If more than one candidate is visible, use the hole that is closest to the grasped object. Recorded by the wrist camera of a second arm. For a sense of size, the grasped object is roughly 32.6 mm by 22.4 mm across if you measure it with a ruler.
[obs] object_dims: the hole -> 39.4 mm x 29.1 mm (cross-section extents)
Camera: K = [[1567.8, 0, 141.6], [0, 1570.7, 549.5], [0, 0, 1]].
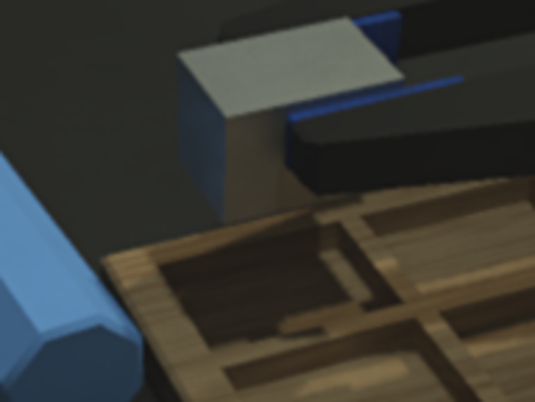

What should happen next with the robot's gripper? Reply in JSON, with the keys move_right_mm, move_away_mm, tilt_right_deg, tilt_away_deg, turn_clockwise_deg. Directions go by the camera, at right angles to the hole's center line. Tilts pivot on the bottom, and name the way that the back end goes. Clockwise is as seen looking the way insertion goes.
{"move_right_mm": -0.1, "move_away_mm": -1.6, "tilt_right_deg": 0, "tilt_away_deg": 0, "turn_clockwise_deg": 0}

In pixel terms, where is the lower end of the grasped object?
[284, 172]

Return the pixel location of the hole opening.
[278, 283]

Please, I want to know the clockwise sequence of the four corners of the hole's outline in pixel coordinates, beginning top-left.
[155, 265], [339, 220], [405, 303], [211, 353]

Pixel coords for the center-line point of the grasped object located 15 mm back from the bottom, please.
[287, 98]

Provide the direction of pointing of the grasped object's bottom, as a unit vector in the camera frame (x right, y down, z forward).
[0.02, 0.69, 0.72]

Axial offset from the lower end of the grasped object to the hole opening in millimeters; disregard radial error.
24 mm

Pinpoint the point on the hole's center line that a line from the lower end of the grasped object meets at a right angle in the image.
[283, 177]

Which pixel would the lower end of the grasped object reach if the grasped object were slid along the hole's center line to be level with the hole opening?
[279, 278]
